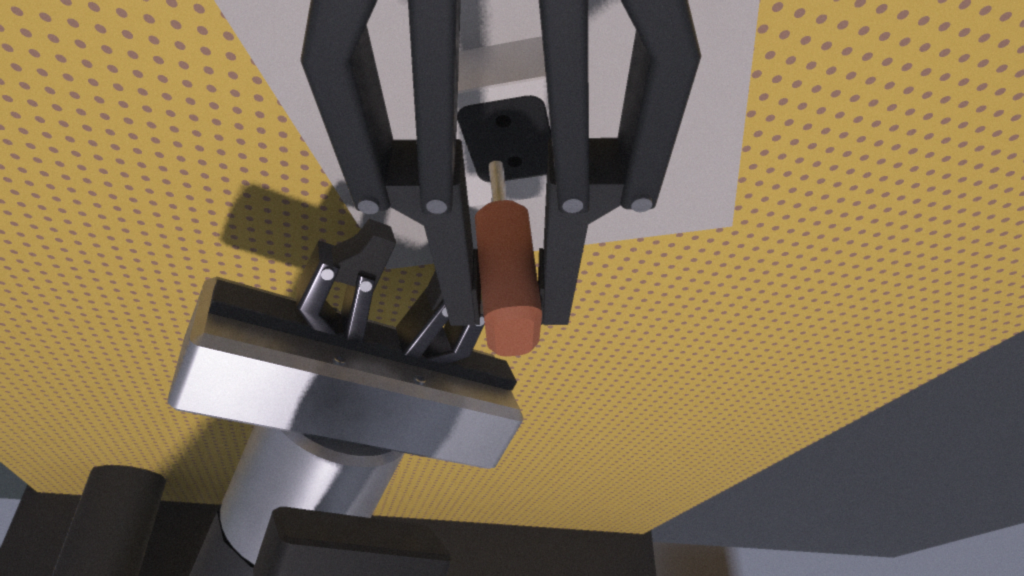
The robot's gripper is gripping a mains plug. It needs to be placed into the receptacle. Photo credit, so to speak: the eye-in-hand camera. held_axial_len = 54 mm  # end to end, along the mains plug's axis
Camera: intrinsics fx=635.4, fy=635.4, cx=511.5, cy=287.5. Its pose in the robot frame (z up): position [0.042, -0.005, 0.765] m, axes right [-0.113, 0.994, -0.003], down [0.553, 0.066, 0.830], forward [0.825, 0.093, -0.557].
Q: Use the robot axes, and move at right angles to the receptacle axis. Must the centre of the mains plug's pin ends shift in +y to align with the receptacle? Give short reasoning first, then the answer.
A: Move right ≈ 4.0 mm, along [-0.09, 1.00, 0.00]
Move away from the camera ≈ 3.7 mm, along [1.00, 0.09, 0.00]
y: 4.0 × 1.0 + 3.7 × 0.09 = 4.3 mm
Final answer: Yes
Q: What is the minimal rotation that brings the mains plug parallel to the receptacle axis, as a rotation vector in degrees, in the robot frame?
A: [7, -9, 0]
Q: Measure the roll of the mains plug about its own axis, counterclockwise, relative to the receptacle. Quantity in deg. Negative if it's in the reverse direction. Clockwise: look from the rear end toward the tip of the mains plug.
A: -11
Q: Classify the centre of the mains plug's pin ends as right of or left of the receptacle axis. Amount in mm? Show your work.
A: Tip at [496, 181], receptacle at [509, 142]
Gap along the axis ≈ 21.9 mm
Pushed straight in, it lands at [497, 133]
Its miss has a component of 11.8 px left
Scale that way ≈ 2.91 px/mm
Offset = 11.8 / 2.91 = 4.1 mm
Final answer: Left, 4.1 mm
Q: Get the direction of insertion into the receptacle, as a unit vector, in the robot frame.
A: [0.00, 0.00, -1.00]
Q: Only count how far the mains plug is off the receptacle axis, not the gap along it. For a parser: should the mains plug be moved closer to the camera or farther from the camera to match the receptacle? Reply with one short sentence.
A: It should be moved farther from the camera.
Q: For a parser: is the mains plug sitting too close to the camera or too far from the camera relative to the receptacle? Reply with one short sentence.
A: It is too close to the camera.
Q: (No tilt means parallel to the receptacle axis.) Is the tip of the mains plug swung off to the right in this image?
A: No.
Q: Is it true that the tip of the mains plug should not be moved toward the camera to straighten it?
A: Yes
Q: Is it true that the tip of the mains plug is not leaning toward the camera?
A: No
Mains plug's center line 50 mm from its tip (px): [512, 325]
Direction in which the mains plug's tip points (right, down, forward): [-0.10, -0.90, 0.41]
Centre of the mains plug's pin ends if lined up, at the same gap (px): [508, 189]
